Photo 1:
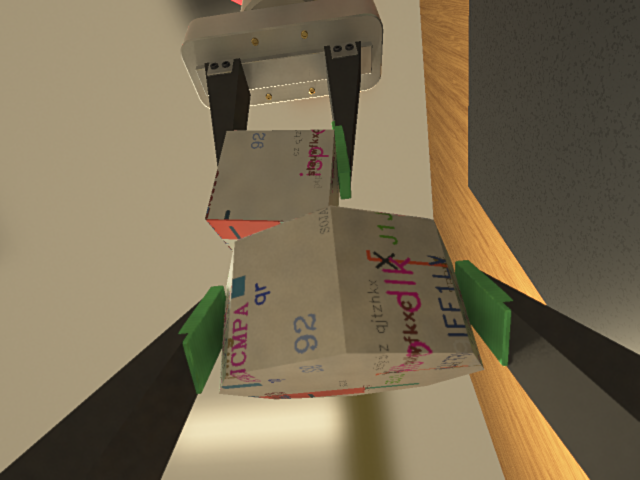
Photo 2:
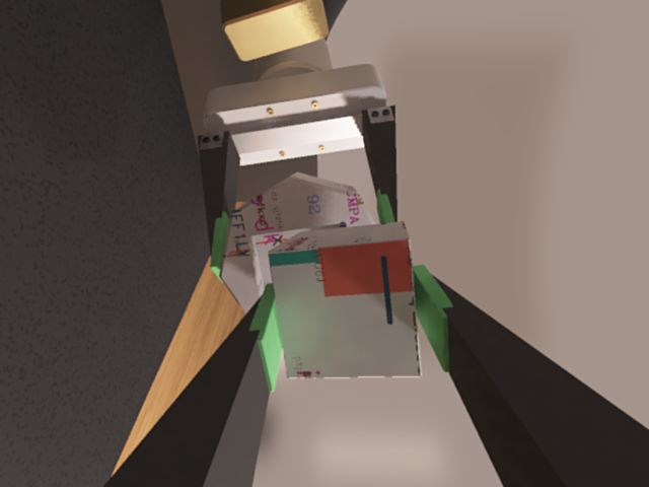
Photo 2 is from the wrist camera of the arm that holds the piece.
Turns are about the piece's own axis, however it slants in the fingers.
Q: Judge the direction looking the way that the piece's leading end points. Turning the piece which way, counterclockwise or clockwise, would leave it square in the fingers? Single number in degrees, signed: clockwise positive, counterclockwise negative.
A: 0
